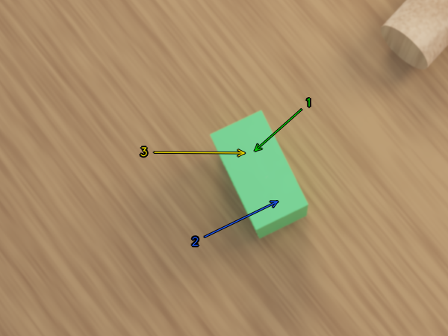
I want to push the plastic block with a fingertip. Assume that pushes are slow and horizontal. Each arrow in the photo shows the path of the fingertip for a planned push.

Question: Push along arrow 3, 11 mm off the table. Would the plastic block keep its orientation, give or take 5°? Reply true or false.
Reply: false
